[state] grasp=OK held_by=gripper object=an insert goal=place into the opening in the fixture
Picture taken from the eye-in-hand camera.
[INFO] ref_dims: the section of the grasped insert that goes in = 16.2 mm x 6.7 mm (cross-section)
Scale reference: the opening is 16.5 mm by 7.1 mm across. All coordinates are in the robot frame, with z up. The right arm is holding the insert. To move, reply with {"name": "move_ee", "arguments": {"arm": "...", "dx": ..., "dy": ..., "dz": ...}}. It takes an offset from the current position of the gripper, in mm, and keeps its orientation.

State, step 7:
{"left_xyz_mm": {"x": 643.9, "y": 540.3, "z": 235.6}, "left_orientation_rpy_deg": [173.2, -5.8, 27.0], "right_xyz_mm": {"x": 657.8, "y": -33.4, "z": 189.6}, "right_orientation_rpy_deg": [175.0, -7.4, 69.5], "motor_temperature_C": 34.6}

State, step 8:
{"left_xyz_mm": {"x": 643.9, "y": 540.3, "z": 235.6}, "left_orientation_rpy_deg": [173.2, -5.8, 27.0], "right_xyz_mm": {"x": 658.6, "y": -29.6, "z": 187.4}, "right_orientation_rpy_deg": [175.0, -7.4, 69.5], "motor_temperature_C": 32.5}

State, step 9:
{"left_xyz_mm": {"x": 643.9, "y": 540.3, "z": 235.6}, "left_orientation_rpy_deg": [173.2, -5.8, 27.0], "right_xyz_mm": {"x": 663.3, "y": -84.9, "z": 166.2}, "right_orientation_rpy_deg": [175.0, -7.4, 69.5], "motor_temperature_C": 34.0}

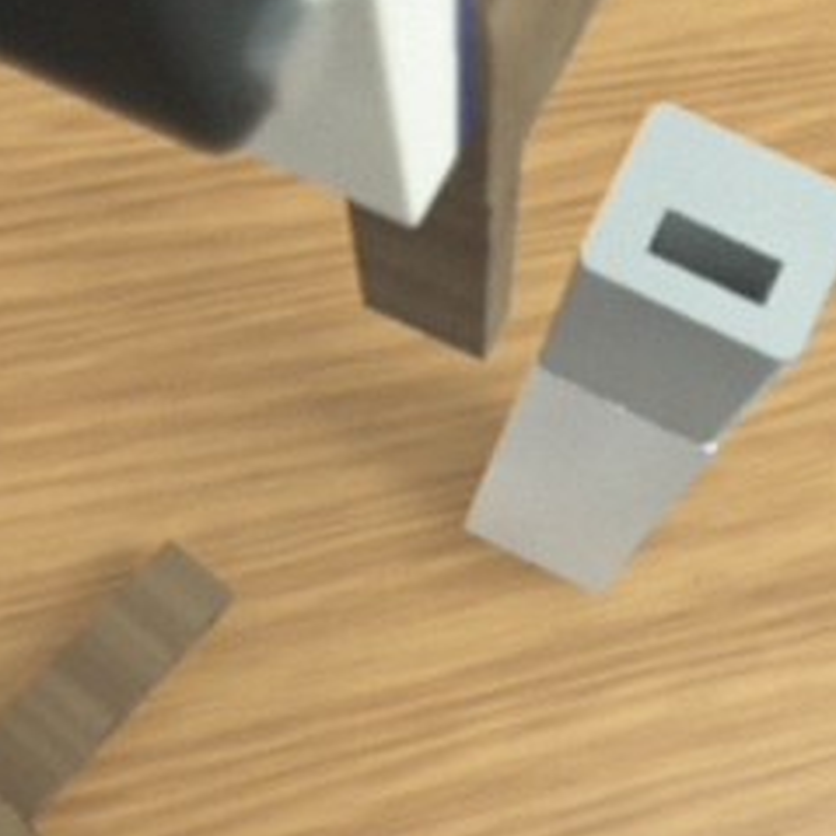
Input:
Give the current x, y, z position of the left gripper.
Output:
{"x": 643.9, "y": 540.3, "z": 235.6}

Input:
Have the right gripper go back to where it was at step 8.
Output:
{"name": "move_ee", "arguments": {"arm": "right", "dx": -4.7, "dy": 55.3, "dz": 21.2}}

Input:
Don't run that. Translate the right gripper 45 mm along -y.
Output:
{"name": "move_ee", "arguments": {"arm": "right", "dx": 0.0, "dy": -45.0, "dz": 0.0}}
